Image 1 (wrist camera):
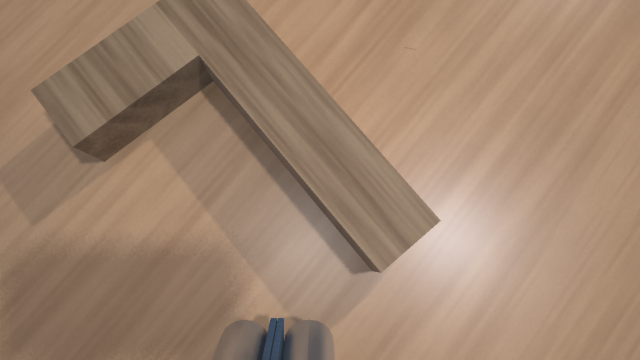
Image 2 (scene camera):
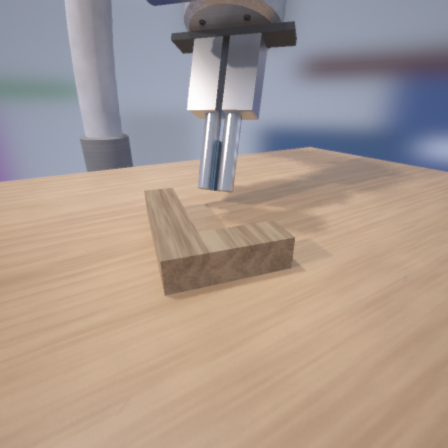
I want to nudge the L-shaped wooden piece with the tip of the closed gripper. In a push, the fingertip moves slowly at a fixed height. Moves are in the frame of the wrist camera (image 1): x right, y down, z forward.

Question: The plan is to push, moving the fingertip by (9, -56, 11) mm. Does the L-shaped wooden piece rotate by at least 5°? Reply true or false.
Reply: true

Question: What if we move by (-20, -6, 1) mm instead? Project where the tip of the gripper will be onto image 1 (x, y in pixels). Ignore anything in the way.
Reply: (204, 318)
